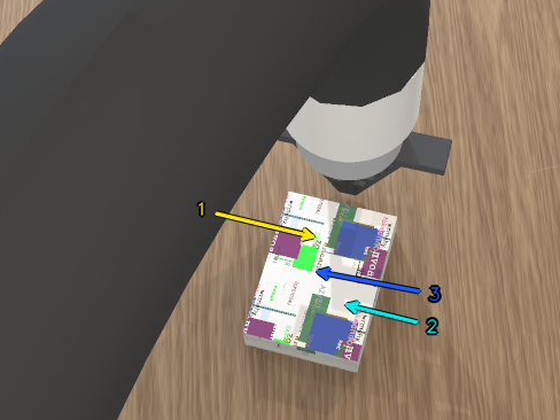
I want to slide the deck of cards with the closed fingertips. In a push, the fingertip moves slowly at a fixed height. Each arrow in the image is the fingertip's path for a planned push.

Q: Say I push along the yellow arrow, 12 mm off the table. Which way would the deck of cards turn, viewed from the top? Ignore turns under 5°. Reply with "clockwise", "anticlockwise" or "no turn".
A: clockwise
